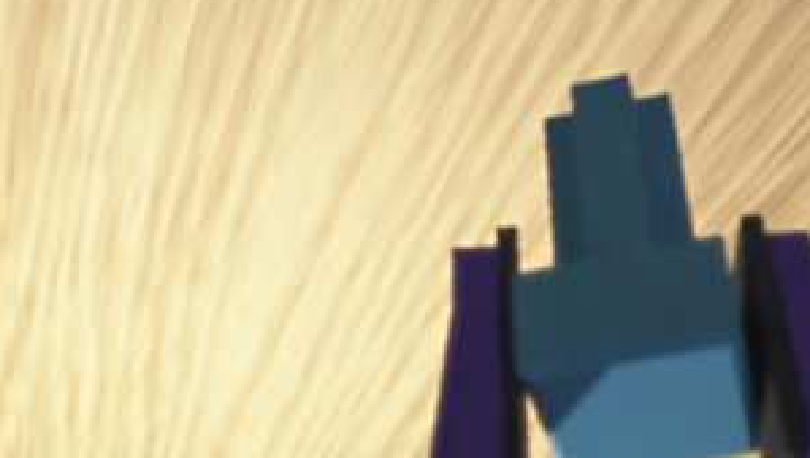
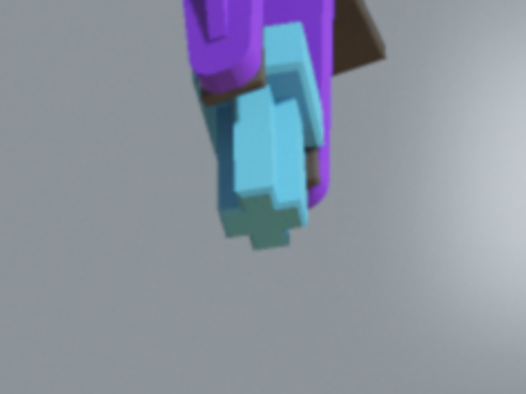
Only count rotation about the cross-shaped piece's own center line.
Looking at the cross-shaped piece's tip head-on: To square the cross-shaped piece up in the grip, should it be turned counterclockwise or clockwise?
counterclockwise

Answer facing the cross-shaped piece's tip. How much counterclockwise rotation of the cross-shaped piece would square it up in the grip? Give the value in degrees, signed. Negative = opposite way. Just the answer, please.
12

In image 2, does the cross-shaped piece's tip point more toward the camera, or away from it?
toward

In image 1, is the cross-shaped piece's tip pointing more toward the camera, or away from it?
away
